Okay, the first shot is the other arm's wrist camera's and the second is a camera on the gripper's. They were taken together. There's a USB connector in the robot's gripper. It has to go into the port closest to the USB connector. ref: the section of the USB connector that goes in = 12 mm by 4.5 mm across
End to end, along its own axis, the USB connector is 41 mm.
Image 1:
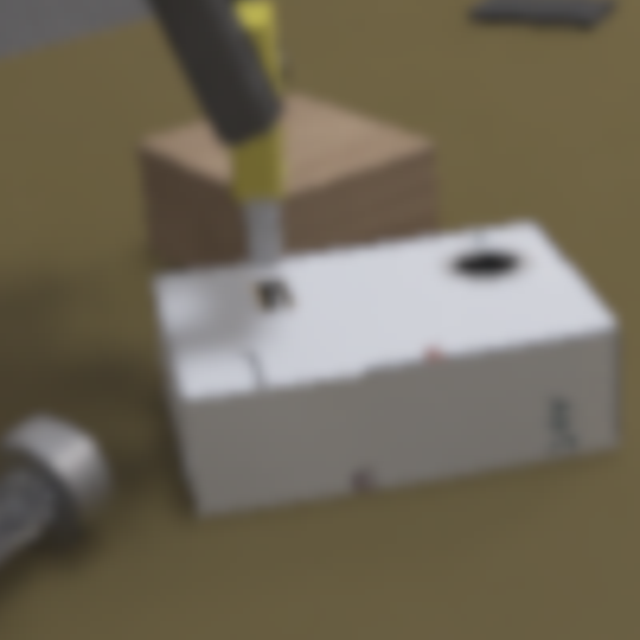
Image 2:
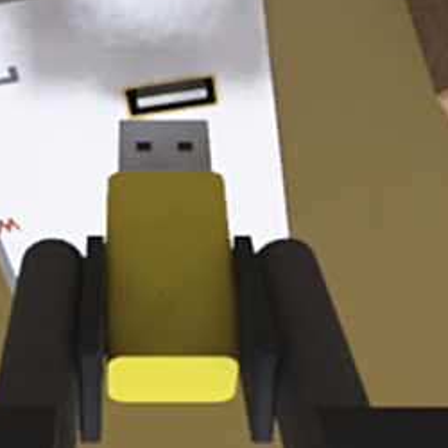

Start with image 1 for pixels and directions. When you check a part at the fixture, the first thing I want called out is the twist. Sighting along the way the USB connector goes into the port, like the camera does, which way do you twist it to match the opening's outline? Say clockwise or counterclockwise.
counterclockwise
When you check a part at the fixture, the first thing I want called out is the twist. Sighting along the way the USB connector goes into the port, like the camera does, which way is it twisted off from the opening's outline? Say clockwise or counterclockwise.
clockwise
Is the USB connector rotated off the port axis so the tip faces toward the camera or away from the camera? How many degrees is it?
0.0 degrees
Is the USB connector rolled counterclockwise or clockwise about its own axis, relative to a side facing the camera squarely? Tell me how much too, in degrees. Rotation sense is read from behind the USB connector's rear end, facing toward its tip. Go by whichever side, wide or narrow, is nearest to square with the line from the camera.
Can't tell exactly from this view: probably between 29.0 degrees clockwise and 13.0 degrees counterclockwise. I'd look again from closer, or from another side.
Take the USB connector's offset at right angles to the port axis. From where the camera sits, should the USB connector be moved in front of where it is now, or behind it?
behind
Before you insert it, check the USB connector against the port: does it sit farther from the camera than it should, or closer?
Closer
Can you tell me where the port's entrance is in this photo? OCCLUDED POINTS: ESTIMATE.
(273, 295)
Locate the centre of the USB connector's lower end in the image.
(266, 254)
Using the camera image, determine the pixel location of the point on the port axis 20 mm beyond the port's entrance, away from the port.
(263, 183)
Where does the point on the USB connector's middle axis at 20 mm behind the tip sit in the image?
(256, 140)
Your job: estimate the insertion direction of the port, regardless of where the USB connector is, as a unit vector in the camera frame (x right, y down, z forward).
[0.06, 0.97, 0.23]
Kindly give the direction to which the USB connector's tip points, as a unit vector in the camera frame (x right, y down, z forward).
[0.06, 0.97, 0.23]
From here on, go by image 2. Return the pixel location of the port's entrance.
(171, 96)
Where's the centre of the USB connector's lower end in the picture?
(162, 131)
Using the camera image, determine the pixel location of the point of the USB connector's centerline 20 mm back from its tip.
(166, 238)
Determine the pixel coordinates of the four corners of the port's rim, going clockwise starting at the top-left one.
(123, 89), (213, 75), (217, 103), (130, 116)
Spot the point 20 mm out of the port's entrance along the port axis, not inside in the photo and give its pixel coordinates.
(175, 195)
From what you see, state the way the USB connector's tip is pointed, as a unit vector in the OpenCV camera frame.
[0.00, -0.75, 0.66]
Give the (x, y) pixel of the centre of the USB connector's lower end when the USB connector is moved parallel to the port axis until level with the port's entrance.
(161, 93)
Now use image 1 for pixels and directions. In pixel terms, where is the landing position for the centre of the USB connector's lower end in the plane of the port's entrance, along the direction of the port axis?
(270, 298)
